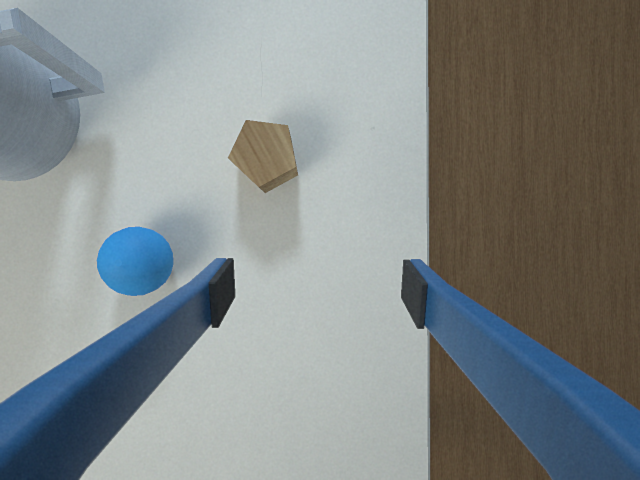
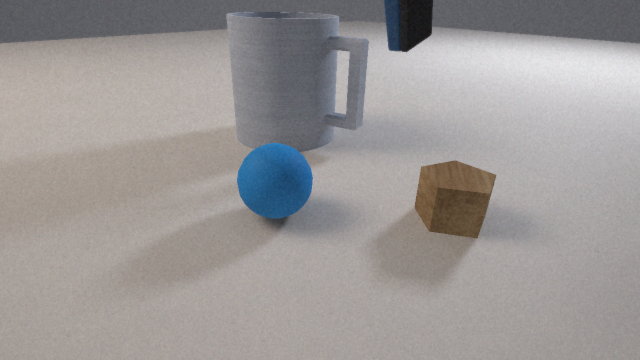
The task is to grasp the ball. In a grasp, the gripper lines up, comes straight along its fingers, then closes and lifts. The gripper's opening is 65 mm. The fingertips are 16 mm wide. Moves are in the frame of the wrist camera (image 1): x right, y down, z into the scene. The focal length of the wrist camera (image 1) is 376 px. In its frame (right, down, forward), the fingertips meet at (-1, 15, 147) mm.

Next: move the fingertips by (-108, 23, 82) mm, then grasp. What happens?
A finger catches its edge, and pushes it aside.

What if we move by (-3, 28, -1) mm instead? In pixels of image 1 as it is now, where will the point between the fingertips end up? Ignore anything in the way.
(310, 351)

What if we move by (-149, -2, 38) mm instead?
(14, 265)
